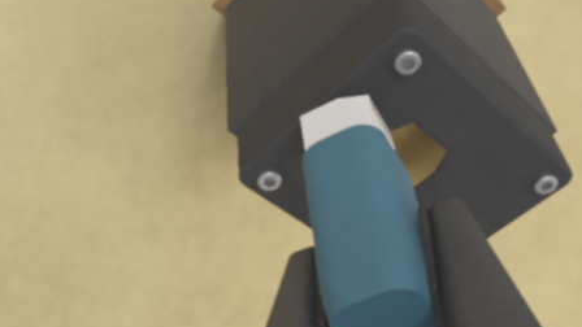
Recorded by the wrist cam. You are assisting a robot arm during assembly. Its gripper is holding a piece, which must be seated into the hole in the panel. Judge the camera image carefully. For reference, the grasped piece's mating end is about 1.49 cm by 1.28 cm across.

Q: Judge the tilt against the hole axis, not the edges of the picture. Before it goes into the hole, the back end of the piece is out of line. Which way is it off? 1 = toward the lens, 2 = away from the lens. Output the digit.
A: 2
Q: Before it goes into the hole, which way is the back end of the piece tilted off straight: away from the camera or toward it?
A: The back end is tilted 2.8° away from the camera.
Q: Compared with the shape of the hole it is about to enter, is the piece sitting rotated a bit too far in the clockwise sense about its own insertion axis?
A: Yes
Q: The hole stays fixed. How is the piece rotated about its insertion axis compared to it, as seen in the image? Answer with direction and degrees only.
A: clockwise 17.7 degrees
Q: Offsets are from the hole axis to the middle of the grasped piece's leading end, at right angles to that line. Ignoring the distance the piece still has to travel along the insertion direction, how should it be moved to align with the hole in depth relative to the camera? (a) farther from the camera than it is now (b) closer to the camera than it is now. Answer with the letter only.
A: a
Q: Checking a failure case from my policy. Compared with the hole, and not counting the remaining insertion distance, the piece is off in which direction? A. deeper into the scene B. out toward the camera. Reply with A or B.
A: B
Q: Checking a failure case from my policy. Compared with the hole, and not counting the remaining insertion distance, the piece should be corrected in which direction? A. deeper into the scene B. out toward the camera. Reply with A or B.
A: A
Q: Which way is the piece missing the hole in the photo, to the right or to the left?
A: It's missing it to the left.
